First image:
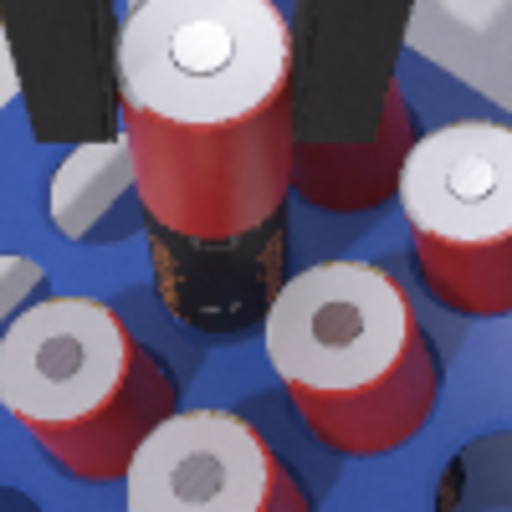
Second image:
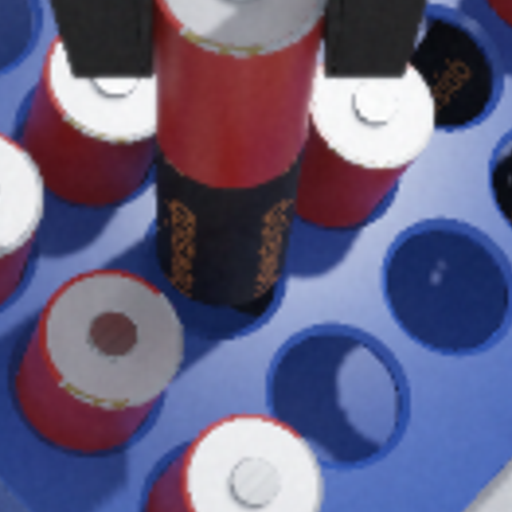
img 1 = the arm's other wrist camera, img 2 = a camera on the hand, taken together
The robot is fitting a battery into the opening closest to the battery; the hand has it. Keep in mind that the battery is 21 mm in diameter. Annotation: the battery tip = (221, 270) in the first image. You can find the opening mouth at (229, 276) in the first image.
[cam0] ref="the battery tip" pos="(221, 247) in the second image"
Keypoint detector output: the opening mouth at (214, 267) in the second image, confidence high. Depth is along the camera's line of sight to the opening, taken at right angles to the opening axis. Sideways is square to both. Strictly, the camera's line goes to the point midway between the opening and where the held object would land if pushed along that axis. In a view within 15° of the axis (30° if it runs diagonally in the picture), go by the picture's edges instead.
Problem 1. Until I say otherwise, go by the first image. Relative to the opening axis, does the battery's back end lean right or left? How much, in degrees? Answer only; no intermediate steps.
9 degrees right
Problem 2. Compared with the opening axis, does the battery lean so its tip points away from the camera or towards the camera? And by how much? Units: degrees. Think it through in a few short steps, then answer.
Tip at (221, 270)
50 mm back along its center line: (208, 127)
If it were straight, that would be at (126, 108)
The difference has a component of 51.6 px towards the camera
At about 6.35 px/mm, that's 51.6 / 6.35 = 8.1 mm
Its back end leans asin(8.1 / 50) = 9° that way, so its tip points away from the camera
=> 9 degrees away
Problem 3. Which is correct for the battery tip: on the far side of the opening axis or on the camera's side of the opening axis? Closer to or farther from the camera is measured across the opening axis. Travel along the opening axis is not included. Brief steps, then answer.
The first image: tip at (221, 270), opening at (229, 276)
The second image: tip at (221, 247), opening at (214, 267)
Let g be the gap along the axis, d the offset away from the first image's camera, and s the offset to the right in the first image
s ≈ -0.5 mm
In the first image it looks 1.3 mm out along the axis: 0.48 g + 0.87 d = 1.3
In the second image it looks 3.2 mm out along the axis: 0.43 g - 0.49 d - 0.76 s = 3.2
Solving: g = 5.1 mm, d = -1.3 mm
=> Camera's side
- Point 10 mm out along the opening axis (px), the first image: (213, 249)
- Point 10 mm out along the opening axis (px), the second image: (229, 244)
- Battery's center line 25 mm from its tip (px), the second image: (227, 169)
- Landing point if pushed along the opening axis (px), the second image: (214, 259)
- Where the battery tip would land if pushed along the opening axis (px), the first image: (229, 284)
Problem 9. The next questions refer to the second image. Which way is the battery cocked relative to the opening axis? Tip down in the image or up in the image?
Down
